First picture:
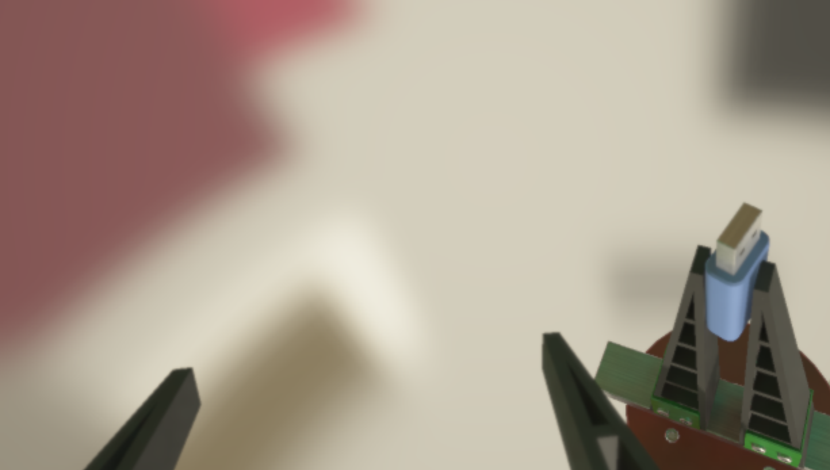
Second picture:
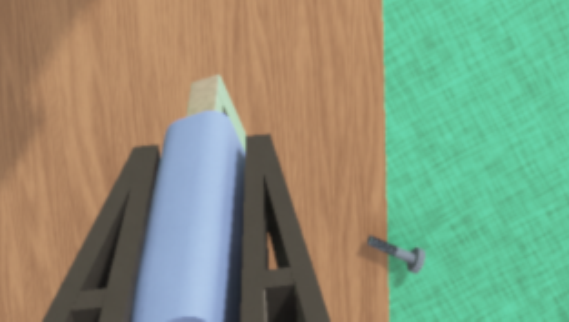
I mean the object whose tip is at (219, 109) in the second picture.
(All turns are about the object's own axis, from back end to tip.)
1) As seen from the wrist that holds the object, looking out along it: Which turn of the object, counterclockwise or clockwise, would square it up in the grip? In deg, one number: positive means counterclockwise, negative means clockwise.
-16
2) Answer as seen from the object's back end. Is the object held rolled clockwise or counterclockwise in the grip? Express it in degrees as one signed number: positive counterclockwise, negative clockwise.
16
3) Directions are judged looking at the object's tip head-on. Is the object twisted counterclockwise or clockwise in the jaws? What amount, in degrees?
16° clockwise
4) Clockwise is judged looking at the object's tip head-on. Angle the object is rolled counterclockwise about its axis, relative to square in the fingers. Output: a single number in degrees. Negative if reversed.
-16
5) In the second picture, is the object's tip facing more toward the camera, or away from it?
Away
